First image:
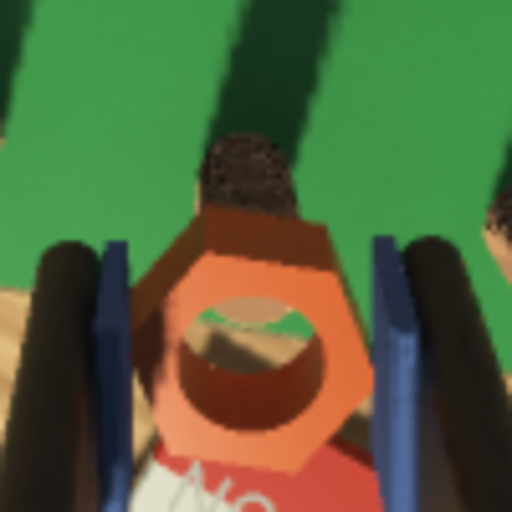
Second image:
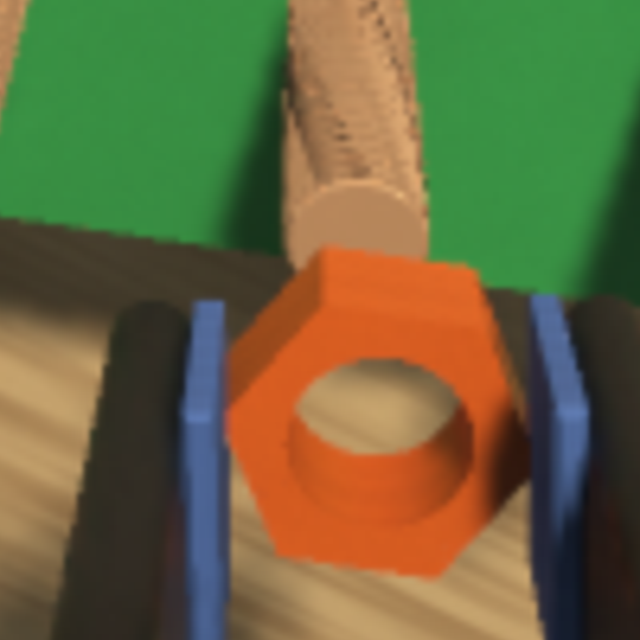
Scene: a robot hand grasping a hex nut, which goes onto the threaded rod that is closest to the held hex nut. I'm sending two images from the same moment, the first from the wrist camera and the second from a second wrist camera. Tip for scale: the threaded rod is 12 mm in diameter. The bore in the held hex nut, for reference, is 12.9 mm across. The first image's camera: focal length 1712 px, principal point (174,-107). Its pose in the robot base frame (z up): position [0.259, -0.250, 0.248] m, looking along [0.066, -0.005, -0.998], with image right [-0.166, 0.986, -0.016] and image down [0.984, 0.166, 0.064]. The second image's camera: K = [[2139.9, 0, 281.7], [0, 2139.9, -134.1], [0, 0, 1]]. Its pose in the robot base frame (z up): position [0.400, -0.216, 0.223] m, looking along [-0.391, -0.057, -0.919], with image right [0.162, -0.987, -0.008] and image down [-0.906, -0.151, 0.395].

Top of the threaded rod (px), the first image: (253,270)
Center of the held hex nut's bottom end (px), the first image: (247,309)
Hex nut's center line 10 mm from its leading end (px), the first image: (251,363)
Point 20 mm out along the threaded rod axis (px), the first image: (259,334)
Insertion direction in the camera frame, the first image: [0.02, -0.06, 1.00]
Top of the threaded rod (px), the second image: (357,243)
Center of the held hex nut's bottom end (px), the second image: (375,375)
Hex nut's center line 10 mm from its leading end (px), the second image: (380,442)
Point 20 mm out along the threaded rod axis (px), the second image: (364,400)
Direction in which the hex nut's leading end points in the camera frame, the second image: [0.01, -0.23, 0.97]
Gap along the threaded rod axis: 15.8 mm
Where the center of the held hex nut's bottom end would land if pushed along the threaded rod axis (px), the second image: (369,253)
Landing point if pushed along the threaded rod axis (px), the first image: (243,261)
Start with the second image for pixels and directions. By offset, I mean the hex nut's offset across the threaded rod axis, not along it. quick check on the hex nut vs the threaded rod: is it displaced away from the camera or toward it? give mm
away from the camera, 1.0 mm
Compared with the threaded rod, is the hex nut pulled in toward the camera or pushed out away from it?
Pushed out
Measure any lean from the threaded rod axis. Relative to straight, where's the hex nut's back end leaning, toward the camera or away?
It's leaning toward the camera.
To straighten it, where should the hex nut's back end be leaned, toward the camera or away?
It should be leaned away from the camera.
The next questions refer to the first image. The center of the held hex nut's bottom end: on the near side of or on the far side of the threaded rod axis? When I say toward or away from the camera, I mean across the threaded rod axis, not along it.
Near side
